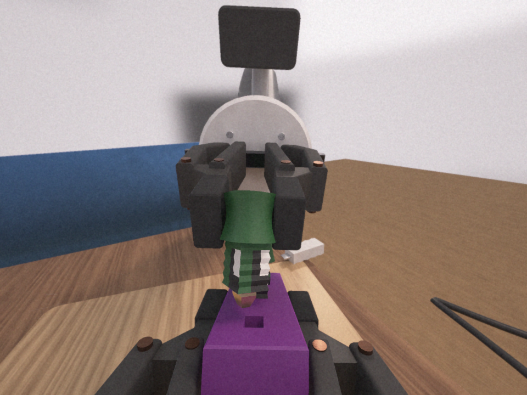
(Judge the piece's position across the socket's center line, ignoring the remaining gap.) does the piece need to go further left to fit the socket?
no

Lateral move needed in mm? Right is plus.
4 mm

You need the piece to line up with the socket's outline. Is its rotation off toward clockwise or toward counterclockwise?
It's off toward counterclockwise.

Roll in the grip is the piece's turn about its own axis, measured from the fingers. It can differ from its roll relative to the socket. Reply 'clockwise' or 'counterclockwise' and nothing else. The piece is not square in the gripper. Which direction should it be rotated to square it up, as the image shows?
clockwise

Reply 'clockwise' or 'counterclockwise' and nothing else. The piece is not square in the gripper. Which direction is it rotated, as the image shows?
counterclockwise
